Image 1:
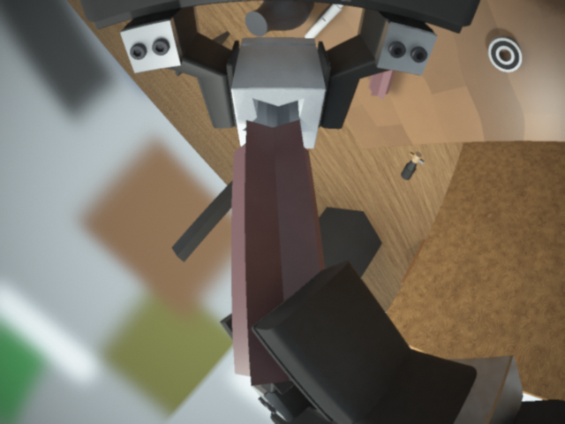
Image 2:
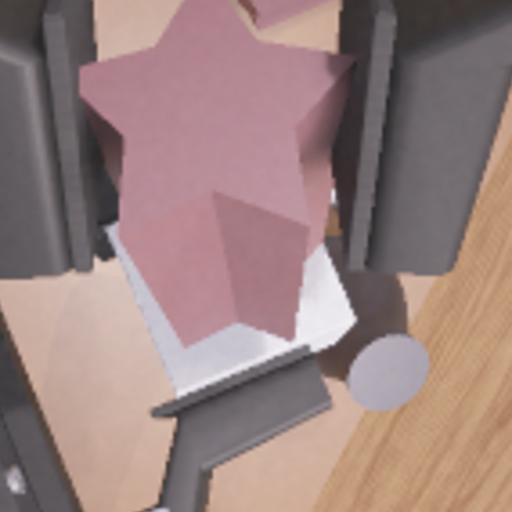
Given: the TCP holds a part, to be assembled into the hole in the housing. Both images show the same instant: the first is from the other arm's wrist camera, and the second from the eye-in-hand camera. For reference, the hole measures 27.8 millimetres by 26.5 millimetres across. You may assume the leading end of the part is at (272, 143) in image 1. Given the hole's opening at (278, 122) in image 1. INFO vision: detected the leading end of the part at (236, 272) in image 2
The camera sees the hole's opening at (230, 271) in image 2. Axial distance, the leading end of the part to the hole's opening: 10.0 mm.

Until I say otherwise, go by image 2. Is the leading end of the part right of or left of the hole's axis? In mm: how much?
1 mm right

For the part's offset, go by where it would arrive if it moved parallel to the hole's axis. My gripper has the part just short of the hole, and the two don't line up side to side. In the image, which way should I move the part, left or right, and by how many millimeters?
Left, 1 mm

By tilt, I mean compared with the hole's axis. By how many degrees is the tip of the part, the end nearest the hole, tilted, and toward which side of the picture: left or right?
2° to the right

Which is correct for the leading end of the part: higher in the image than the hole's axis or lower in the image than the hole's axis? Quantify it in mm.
2 mm lower

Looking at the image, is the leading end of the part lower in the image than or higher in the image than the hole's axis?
lower

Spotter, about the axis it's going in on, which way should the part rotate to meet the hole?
Counterclockwise

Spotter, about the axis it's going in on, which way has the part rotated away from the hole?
Clockwise

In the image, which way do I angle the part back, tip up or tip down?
Tip up

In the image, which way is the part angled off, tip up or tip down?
Tip down
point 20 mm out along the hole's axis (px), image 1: (278, 166)
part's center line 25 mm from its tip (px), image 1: (275, 208)
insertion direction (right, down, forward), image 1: [-0.01, -0.91, 0.41]
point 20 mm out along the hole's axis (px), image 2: (230, 248)
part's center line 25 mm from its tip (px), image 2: (229, 233)
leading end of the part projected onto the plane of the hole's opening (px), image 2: (235, 283)
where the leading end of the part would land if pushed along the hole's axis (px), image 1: (272, 122)
